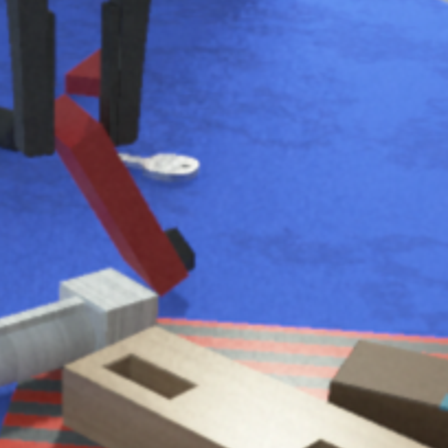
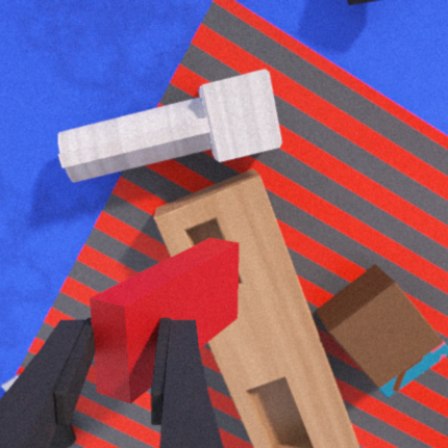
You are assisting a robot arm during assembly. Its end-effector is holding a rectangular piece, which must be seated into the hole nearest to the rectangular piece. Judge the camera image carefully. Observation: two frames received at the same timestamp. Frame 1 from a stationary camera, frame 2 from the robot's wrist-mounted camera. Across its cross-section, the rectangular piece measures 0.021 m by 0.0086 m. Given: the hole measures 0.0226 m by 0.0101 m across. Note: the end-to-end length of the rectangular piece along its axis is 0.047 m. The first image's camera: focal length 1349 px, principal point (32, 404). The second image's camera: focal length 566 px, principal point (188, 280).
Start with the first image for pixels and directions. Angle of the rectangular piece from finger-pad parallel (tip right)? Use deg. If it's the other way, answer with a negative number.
31
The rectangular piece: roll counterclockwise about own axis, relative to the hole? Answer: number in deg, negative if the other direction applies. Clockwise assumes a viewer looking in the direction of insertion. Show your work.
Across its tip, its midline runs from (141, 278) to (170, 257)
Matched to the hole, that would run from (145, 280) to (166, 255)
So it's rolled about 22° clockwise
Answer: -22
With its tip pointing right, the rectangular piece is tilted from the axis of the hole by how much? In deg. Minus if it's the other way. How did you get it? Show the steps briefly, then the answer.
Tip at (155, 267)
30 mm back along its center line: (101, 177)
If it were straight, that would be at (161, 149)
The difference has a component of 58.6 px left
At about 4.35 px/mm, that's 58.6 / 4.35 = 13.5 mm
Its rear end leans asin(13.5 / 30) = 27° that way, so its tip points right
Answer: 27
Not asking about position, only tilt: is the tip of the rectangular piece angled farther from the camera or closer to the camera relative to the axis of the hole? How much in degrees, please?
farther, 18 deg
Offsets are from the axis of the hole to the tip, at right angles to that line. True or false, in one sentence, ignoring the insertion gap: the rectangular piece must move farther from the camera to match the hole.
False, it must not move farther from the camera.
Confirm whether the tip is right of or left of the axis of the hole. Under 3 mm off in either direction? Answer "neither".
neither
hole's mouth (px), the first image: (149, 375)
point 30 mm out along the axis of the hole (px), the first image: (155, 266)
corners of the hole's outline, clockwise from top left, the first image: (103, 366), (130, 354), (196, 385), (169, 398)
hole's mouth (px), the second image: (213, 257)
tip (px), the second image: (223, 278)
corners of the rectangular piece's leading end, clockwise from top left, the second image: (209, 237), (239, 242), (237, 318), (209, 312)
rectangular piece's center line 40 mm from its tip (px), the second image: (132, 337)
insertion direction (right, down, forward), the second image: [0.00, -0.31, 0.95]
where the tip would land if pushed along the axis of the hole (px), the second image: (218, 250)
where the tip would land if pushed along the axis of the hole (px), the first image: (150, 370)
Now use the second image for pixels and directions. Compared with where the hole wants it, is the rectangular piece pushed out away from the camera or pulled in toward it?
Pulled in
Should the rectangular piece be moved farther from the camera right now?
Yes
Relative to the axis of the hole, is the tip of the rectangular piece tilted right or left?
right
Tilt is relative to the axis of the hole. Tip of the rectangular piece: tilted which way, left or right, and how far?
31° to the right
